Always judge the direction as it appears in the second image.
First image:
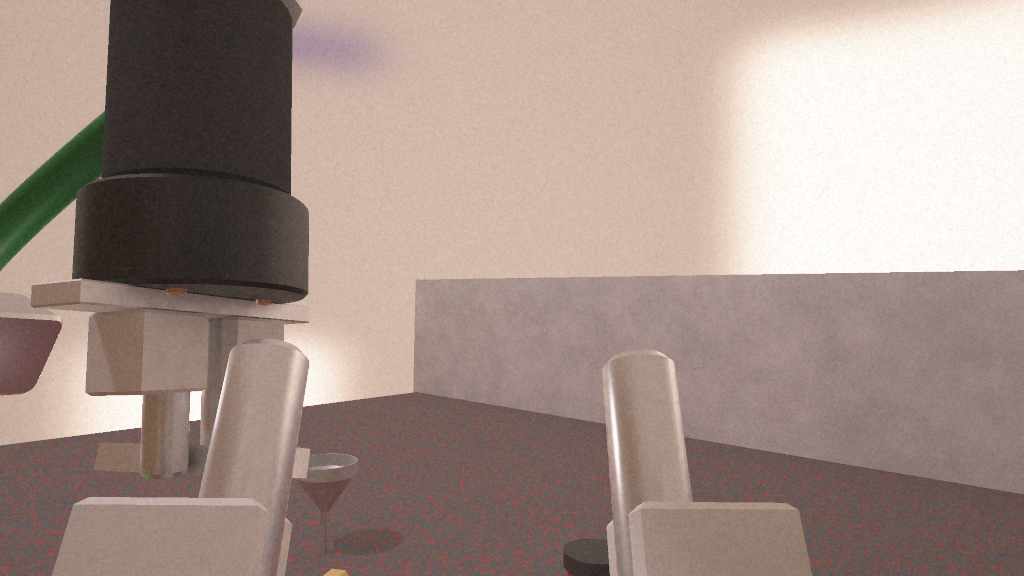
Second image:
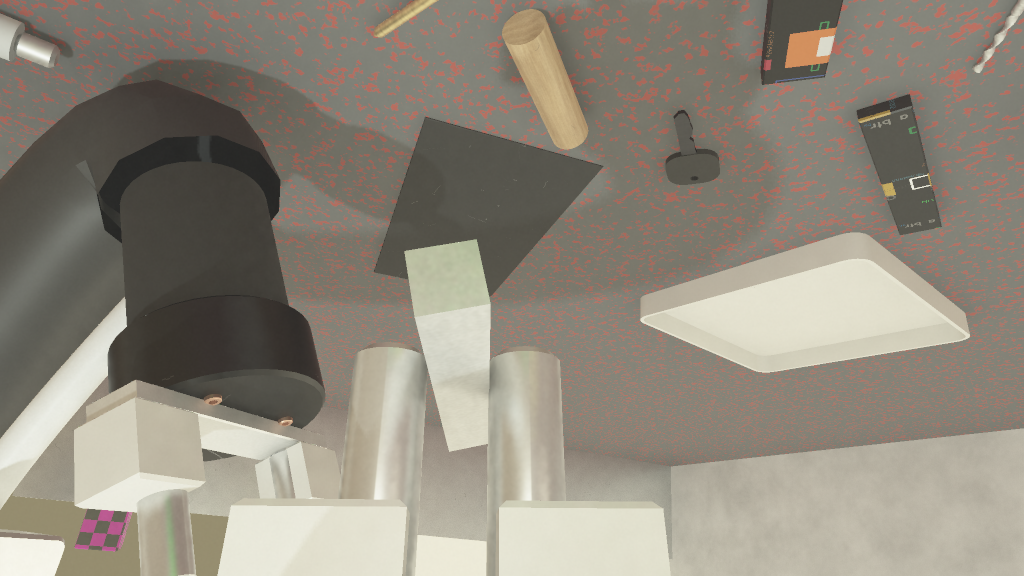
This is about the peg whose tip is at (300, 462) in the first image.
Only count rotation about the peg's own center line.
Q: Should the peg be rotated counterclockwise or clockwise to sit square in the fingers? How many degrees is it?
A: clockwise, 11.8°
